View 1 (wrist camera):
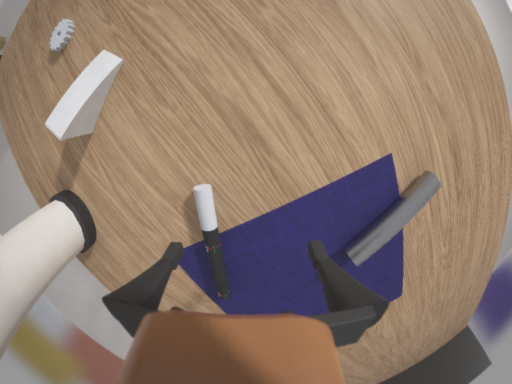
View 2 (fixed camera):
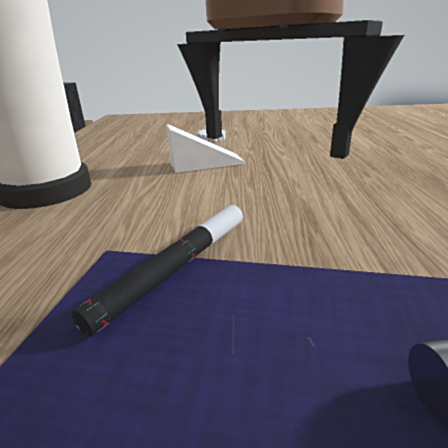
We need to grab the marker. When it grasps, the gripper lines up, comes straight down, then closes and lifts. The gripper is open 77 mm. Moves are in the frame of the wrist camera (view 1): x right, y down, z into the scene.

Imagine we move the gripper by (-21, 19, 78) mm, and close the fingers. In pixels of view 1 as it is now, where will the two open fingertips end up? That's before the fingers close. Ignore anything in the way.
(191, 243) and (266, 243)

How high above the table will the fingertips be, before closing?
7 mm

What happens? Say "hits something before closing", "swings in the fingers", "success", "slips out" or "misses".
success
